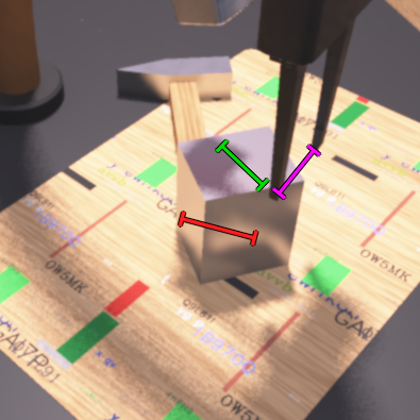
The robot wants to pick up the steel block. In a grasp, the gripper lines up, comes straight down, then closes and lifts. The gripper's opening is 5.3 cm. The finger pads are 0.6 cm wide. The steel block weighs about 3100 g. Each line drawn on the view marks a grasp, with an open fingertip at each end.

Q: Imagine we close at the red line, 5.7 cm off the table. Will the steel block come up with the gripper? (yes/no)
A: no
